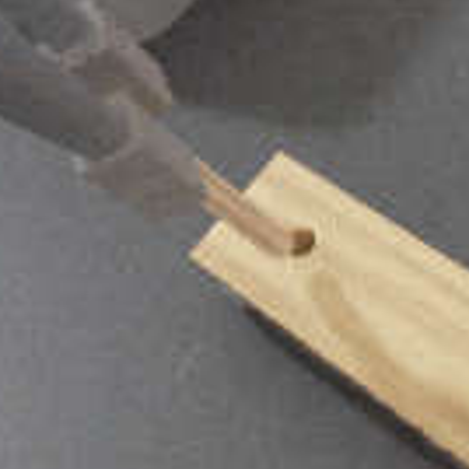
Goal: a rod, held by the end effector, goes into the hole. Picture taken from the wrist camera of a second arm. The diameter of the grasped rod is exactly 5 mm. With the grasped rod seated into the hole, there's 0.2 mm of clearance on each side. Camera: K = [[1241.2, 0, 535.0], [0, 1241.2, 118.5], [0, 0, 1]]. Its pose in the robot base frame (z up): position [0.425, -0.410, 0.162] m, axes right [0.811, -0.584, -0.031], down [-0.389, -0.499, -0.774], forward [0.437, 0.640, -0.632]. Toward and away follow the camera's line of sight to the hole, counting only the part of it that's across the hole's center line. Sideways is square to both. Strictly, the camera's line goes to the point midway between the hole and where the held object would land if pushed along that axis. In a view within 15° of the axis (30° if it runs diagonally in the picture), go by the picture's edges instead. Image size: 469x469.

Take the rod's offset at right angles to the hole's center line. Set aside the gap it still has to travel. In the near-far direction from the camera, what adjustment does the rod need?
Move it farther from the camera.
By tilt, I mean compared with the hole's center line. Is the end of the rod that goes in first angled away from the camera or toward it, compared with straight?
toward
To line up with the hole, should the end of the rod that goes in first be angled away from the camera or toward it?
away
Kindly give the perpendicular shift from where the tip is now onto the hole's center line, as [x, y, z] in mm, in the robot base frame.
[2.2, 2.4, 1.1]
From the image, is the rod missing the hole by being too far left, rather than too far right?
Yes
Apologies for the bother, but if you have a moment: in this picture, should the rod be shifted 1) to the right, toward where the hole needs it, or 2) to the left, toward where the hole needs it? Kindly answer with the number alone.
1
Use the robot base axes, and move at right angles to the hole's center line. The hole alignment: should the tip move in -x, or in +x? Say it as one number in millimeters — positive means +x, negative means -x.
2.2
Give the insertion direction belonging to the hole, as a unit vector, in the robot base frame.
[0.36, 0.08, -0.93]
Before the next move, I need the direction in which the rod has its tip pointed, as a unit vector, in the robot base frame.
[0.47, -0.12, -0.88]
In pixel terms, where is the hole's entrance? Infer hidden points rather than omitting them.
(299, 242)
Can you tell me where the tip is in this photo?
(282, 247)
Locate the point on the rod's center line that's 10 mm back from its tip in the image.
(243, 216)
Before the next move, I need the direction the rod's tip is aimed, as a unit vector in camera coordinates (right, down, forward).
[0.48, 0.56, 0.68]
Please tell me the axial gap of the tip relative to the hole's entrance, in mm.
4.8
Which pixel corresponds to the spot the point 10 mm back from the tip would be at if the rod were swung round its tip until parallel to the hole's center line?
(255, 218)
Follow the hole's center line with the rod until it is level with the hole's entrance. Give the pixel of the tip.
(295, 260)
